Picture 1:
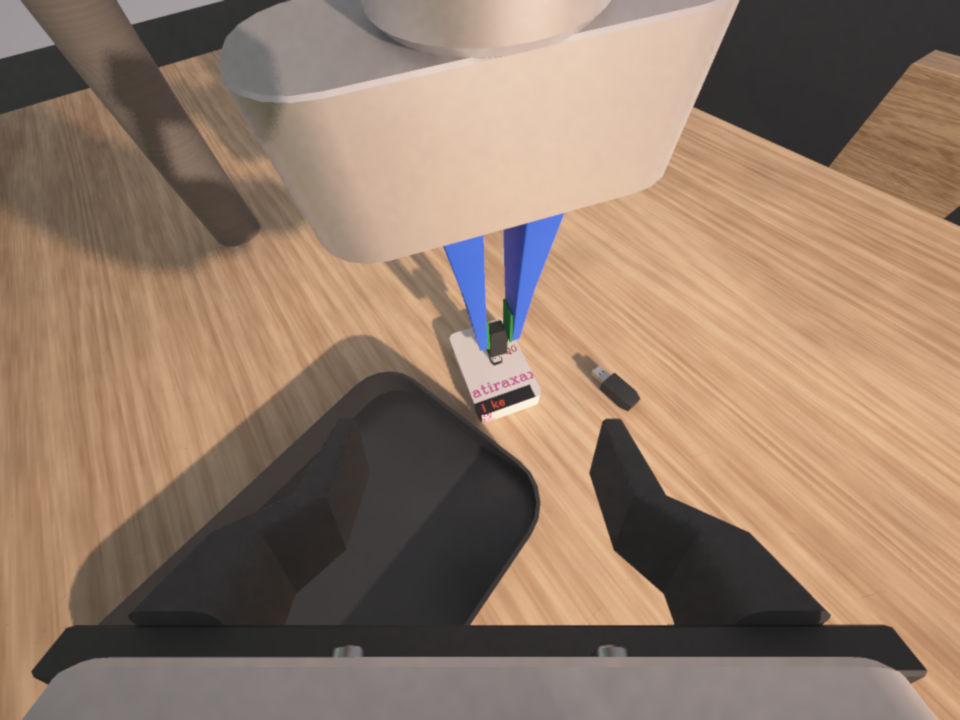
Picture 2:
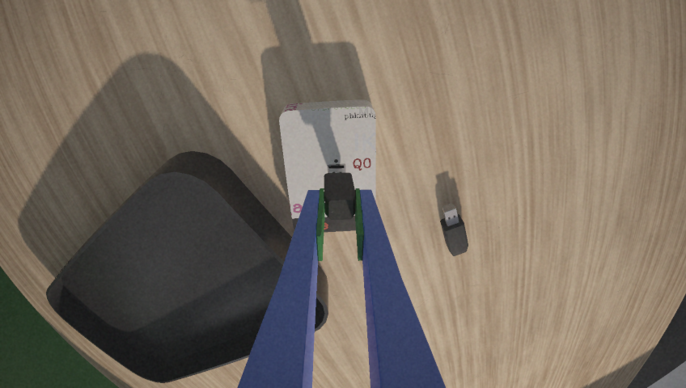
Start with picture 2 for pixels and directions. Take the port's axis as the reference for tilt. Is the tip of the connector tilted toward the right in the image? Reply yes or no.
no

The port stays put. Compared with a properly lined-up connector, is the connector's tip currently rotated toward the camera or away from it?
The tip is rotated 2° away from the camera.

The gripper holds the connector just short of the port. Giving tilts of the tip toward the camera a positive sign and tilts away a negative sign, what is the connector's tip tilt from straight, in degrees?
-2°
